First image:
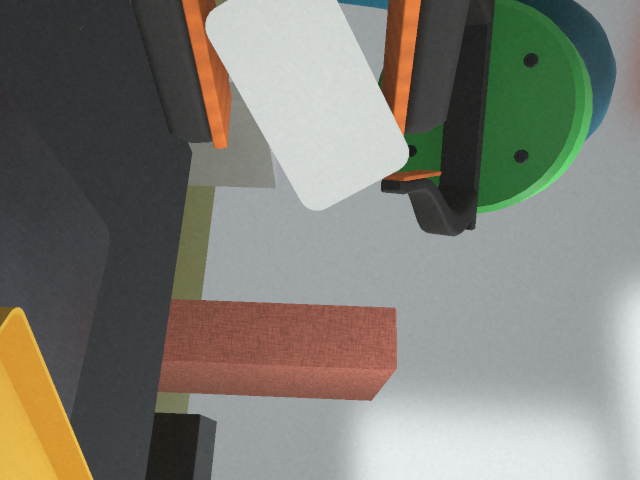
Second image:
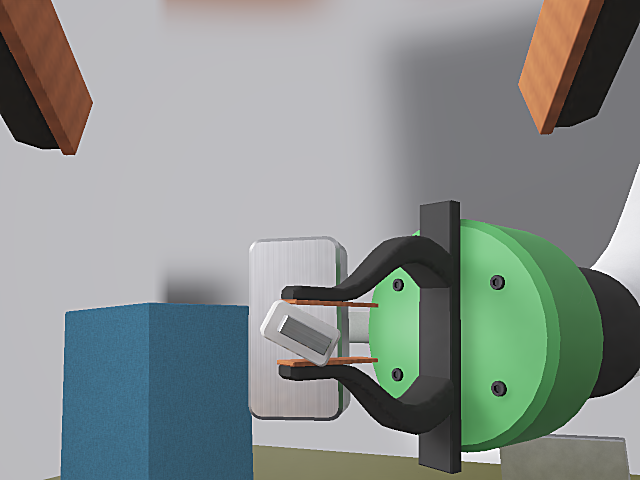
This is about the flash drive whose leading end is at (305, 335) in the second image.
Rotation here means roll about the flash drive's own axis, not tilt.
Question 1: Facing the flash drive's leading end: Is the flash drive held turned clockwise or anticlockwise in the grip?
Clockwise

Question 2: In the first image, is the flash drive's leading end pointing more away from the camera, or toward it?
Away

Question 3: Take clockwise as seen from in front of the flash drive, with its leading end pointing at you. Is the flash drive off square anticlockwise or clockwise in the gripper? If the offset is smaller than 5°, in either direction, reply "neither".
Clockwise

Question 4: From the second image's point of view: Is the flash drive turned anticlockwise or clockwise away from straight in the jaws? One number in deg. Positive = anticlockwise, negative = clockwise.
-26.0
